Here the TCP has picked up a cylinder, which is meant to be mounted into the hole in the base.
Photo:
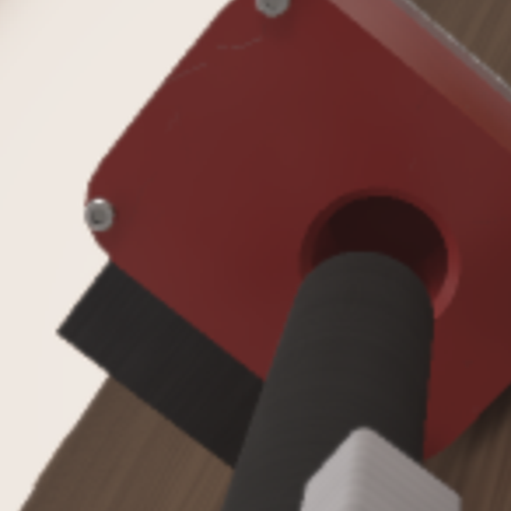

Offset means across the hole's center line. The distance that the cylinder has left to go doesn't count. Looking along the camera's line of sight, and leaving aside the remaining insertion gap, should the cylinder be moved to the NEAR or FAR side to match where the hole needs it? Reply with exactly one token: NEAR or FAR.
NEAR
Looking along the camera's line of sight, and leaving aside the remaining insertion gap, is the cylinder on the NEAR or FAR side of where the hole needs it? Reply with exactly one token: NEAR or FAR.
FAR
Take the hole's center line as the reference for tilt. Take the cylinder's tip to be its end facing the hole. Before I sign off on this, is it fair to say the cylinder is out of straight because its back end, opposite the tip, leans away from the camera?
Yes
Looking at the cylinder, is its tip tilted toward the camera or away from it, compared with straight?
toward
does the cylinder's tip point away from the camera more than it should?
no
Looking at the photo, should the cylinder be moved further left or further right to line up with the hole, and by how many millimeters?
Further right, 1.1 mm
